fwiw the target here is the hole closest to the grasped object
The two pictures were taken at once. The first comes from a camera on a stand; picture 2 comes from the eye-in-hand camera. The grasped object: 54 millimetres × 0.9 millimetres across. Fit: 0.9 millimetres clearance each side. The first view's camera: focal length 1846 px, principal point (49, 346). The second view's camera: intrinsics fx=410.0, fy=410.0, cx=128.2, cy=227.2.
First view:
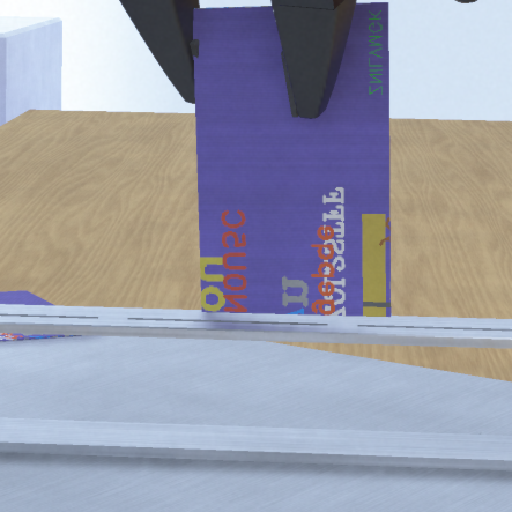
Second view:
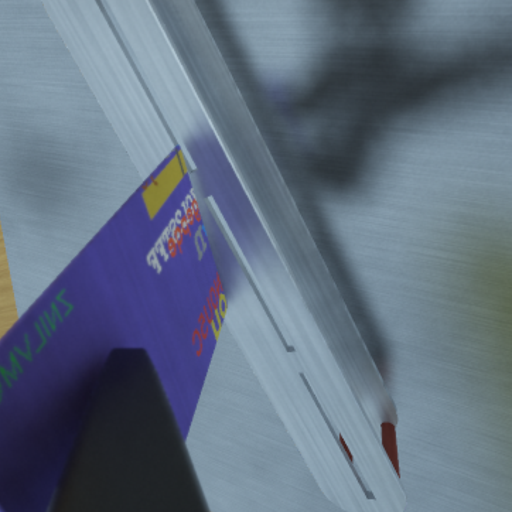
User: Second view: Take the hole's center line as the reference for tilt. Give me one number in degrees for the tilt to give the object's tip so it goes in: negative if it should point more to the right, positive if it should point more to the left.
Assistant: -3°

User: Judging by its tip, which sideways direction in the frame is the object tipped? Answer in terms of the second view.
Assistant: Left

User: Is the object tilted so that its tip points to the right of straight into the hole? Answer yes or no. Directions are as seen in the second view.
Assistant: no

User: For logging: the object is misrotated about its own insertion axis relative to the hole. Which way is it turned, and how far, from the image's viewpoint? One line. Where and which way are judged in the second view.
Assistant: clockwise 14 degrees

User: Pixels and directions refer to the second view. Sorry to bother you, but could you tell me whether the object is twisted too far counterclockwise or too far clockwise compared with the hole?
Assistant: Clockwise

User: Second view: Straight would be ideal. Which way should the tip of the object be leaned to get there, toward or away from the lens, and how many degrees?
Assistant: Away from the lens, 2°

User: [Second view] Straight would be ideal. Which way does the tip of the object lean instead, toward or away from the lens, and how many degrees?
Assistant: Toward the lens, 2°

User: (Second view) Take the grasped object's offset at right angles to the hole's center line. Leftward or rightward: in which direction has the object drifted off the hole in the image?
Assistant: Leftward

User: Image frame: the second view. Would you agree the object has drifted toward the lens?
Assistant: Yes

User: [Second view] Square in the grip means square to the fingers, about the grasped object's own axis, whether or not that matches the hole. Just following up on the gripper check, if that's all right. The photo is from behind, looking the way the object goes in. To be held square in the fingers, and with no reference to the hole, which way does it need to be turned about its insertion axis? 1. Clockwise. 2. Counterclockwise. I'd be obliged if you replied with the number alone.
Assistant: 1

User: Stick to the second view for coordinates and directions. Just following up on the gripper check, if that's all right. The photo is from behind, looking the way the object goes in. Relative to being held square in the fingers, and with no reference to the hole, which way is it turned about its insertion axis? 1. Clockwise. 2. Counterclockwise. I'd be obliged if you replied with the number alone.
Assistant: 2
